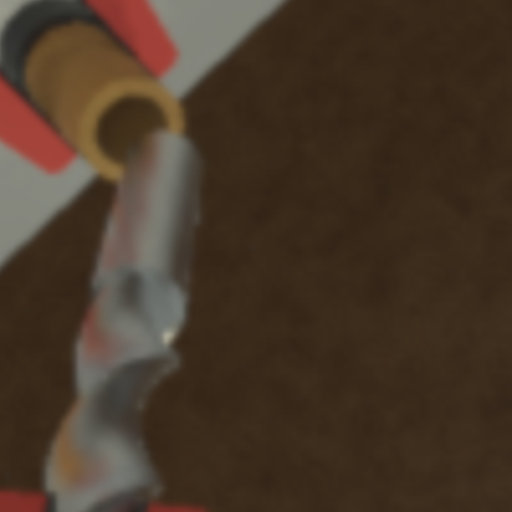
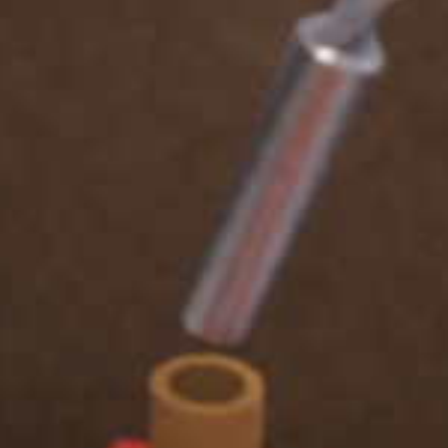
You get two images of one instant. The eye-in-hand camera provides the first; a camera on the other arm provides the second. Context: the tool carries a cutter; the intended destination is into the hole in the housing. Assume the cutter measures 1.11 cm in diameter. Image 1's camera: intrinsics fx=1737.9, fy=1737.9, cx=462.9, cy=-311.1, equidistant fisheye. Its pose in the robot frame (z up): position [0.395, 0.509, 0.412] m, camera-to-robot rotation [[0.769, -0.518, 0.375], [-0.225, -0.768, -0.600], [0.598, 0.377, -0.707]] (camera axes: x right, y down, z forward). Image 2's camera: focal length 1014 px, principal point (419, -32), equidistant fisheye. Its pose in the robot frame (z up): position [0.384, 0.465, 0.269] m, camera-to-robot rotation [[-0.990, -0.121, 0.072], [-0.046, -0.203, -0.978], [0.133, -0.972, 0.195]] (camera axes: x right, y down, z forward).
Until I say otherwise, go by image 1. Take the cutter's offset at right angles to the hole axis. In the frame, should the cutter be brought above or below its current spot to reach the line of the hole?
Above
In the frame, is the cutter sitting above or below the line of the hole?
Below
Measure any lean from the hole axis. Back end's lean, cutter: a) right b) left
b
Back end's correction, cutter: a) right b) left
a
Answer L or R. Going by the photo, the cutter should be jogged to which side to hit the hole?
L
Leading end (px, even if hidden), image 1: (164, 165)
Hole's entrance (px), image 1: (131, 130)
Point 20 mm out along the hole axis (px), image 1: (178, 177)
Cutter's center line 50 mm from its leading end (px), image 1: (136, 308)
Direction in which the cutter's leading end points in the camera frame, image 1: [-0.10, -0.07, 0.99]
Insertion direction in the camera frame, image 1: [-0.49, -0.10, 0.87]
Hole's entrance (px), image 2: (207, 383)
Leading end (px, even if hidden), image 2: (212, 319)
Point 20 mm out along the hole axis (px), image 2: (211, 261)
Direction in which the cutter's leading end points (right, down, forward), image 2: [-0.41, 0.83, 0.38]
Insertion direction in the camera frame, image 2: [-0.11, 0.98, 0.14]
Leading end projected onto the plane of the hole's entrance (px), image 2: (210, 373)
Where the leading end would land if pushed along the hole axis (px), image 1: (142, 144)
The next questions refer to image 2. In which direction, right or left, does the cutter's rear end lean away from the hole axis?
Right
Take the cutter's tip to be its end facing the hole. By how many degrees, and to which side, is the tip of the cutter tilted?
15° to the left
